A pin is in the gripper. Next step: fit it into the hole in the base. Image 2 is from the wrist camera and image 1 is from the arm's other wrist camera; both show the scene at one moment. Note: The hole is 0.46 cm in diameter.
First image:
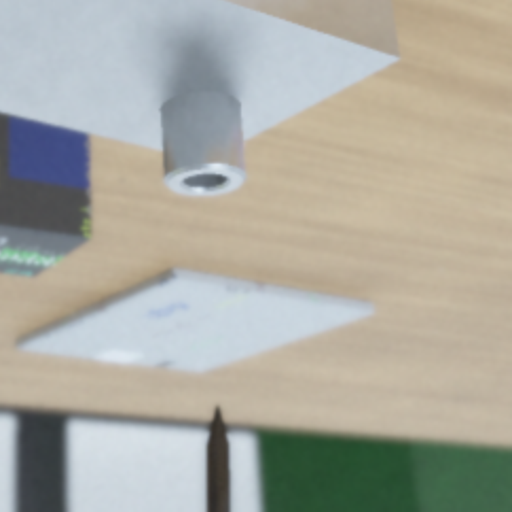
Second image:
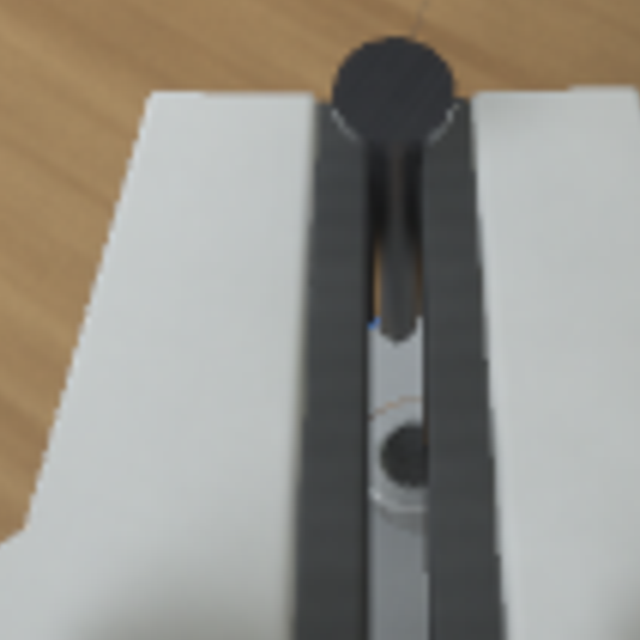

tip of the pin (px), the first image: (217, 404)
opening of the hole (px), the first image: (205, 182)
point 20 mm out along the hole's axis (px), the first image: (218, 384)
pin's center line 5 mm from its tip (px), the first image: (218, 460)
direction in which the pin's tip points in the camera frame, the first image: [0.02, -0.91, 0.41]
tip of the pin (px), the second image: (397, 342)
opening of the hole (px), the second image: (415, 453)
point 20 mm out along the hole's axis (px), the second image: (397, 384)
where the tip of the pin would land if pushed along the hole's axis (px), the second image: (416, 423)
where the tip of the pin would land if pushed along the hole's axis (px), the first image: (203, 190)

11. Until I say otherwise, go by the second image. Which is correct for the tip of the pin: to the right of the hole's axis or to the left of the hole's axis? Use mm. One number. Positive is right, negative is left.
0.1

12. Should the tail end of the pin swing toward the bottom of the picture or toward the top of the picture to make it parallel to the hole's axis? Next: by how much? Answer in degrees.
down, 4°

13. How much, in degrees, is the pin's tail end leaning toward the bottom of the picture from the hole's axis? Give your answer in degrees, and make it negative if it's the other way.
-4

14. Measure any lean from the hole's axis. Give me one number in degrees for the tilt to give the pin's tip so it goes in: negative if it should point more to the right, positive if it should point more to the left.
-3°

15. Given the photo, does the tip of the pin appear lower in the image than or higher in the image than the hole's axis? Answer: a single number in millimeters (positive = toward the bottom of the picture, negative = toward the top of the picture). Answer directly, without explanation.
-2.2
